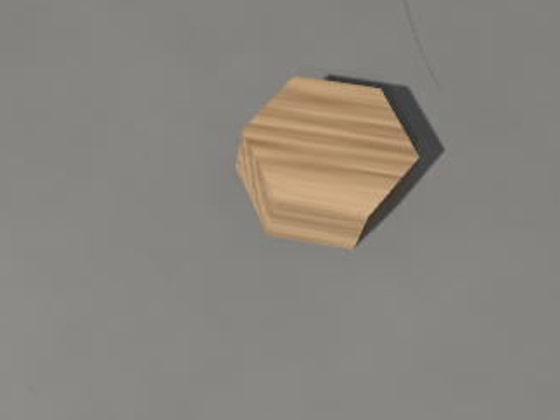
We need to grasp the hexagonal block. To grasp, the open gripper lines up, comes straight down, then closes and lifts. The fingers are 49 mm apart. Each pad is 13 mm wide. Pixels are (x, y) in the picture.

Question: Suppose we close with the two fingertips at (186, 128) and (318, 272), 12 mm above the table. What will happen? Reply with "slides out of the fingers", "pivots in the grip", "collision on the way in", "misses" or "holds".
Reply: slides out of the fingers
